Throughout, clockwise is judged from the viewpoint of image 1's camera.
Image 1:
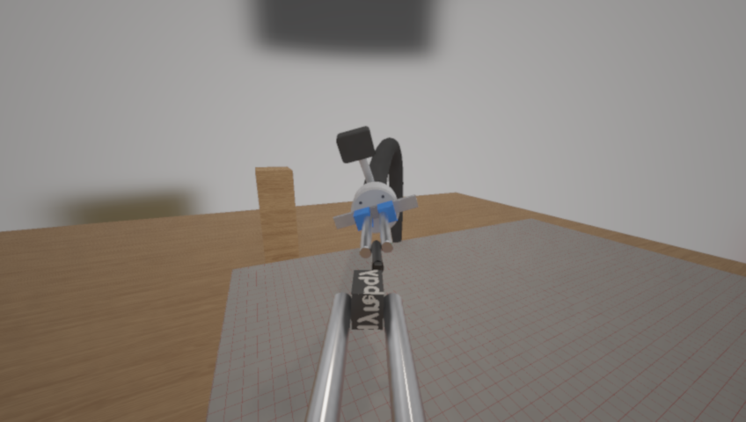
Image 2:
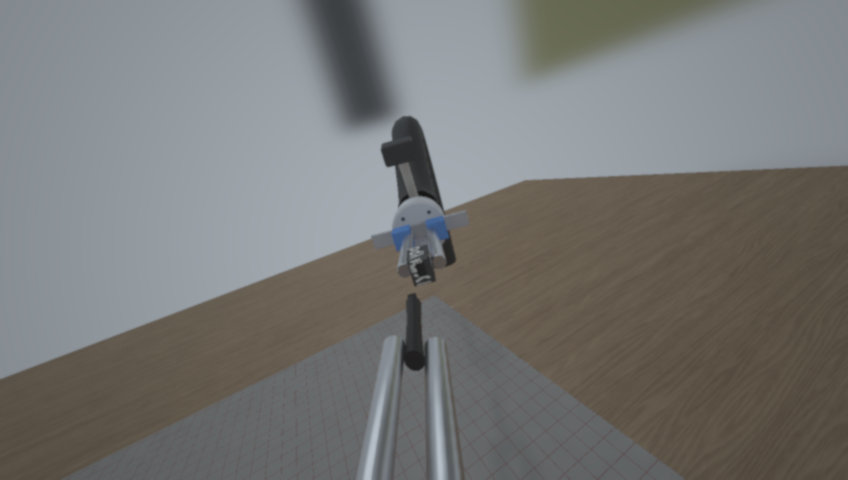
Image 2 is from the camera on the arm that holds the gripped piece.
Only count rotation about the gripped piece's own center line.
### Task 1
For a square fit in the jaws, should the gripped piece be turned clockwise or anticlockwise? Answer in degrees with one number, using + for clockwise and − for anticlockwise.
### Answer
-18

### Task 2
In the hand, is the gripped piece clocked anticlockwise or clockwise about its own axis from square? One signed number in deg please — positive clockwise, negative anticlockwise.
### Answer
+18
